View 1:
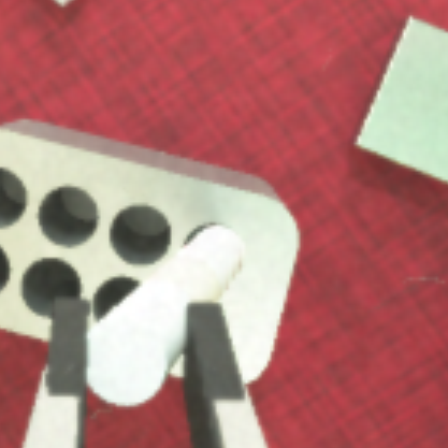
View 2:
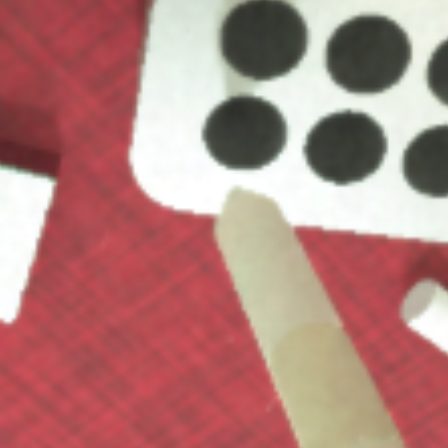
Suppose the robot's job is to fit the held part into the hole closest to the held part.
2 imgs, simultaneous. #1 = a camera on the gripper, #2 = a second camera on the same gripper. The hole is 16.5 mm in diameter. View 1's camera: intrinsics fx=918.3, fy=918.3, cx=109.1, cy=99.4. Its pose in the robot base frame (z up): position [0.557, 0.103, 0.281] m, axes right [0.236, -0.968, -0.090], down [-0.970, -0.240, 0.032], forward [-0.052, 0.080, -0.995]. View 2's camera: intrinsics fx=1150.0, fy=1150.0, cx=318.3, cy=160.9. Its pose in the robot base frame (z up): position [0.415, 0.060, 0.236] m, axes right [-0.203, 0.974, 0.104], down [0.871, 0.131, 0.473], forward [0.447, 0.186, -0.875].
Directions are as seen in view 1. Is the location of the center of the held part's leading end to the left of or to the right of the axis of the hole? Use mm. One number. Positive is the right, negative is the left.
+2.8

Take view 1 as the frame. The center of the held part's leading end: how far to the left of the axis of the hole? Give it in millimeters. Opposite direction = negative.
-2.8

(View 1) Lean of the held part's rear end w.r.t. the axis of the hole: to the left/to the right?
left

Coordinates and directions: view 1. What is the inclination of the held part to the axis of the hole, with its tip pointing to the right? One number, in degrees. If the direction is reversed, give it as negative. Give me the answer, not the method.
+11

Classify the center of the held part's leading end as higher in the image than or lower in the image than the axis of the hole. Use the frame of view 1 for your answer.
higher

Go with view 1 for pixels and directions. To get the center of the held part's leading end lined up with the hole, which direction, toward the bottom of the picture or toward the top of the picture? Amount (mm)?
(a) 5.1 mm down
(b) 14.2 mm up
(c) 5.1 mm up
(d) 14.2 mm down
a
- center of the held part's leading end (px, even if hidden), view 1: (226, 244)
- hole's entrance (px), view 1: (213, 254)
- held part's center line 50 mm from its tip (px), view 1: (187, 287)
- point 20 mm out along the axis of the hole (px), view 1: (215, 270)
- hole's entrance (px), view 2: (245, 134)
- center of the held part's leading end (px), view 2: (235, 193)
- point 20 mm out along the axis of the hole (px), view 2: (250, 185)
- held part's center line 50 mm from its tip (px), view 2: (311, 358)
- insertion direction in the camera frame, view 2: [-0.10, -0.47, 0.88]
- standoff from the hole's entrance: 13.3 mm
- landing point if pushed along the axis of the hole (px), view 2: (232, 158)
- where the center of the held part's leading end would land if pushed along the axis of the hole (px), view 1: (224, 235)
